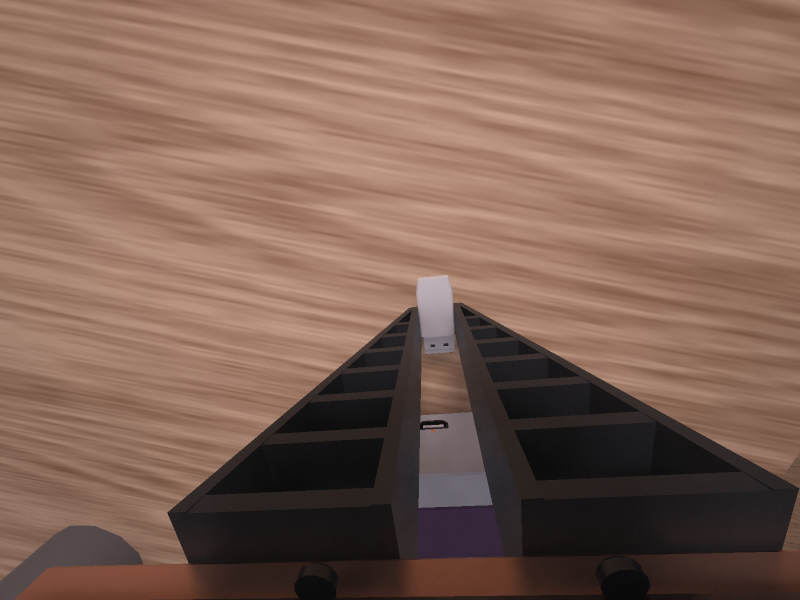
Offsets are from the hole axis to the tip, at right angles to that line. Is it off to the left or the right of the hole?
right
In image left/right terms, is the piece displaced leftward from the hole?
No
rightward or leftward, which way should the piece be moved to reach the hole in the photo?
leftward
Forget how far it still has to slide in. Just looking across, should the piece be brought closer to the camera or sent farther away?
farther away
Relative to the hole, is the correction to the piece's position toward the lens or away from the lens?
Away from the lens
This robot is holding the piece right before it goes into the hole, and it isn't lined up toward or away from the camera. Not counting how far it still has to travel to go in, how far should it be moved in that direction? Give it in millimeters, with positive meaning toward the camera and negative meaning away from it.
-8 mm
